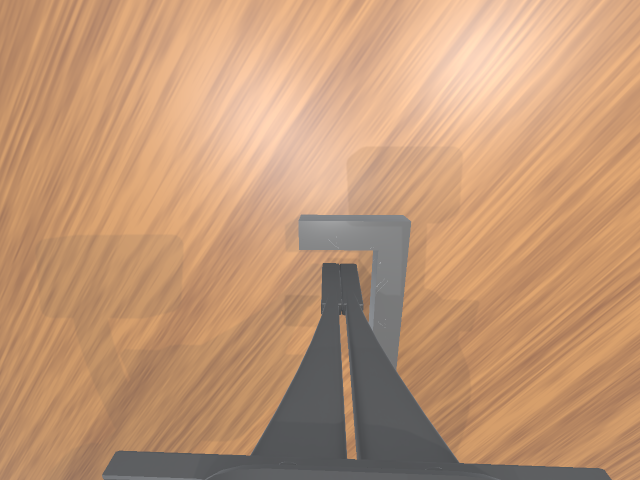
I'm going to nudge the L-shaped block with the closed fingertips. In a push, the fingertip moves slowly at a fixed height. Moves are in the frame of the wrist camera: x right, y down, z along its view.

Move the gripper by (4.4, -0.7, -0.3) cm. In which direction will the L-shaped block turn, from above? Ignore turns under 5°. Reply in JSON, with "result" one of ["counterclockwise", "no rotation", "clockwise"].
{"result": "clockwise"}

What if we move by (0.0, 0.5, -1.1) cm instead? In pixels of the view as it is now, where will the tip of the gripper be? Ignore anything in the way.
(340, 279)

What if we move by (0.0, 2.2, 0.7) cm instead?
(338, 301)

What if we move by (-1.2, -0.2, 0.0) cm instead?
(319, 264)

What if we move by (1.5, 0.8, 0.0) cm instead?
(362, 281)

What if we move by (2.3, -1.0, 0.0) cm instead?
(377, 252)

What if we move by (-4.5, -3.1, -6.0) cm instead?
(236, 206)
